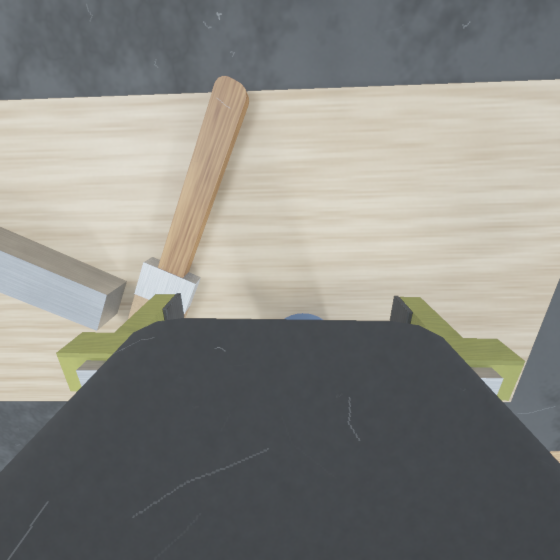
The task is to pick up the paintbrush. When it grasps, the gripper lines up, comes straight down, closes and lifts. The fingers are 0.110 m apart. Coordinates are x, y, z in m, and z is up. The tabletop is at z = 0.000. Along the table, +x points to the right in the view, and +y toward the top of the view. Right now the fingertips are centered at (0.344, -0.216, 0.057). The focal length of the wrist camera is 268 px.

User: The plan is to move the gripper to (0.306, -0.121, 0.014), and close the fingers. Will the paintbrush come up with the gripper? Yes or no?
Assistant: No

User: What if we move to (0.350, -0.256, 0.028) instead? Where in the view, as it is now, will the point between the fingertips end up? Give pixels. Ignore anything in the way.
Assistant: (295, 338)

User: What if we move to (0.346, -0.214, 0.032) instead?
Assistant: (290, 284)
